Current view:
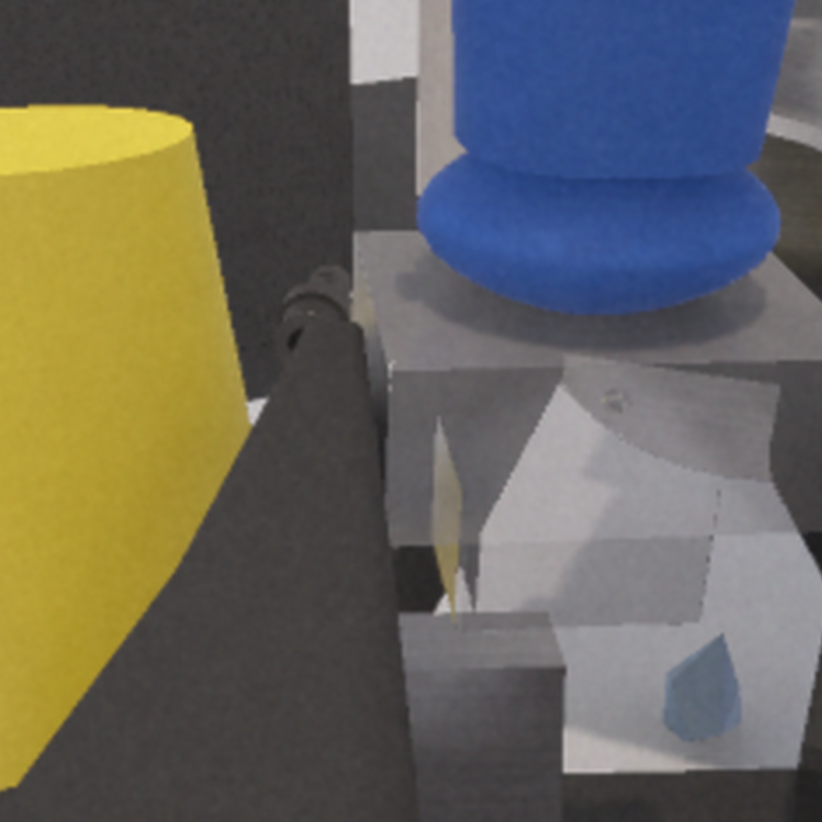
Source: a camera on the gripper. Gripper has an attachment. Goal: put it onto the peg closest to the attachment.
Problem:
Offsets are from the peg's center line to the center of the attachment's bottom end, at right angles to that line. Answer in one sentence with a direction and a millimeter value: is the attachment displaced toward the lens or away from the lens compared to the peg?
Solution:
It is displaced 6.5 mm toward the lens.
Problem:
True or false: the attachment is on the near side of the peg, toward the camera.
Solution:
True
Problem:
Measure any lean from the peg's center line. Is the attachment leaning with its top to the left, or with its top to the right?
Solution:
Top to the right
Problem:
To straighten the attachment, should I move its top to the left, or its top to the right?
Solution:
Top to the left
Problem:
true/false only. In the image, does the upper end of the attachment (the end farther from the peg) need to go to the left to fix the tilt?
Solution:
true
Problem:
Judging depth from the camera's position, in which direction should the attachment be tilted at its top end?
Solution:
Away from the camera's position
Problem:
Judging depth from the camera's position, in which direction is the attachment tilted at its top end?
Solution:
Toward the camera's position
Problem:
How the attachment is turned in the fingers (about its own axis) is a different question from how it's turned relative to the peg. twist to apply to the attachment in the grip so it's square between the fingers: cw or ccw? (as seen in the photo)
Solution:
cw
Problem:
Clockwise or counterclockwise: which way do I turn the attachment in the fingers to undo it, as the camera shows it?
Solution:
clockwise
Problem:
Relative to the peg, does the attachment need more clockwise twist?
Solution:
Yes.
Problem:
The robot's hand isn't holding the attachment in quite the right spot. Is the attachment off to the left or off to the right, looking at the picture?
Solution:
It's off to the right.
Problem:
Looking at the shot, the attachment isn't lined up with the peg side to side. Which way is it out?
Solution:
Right
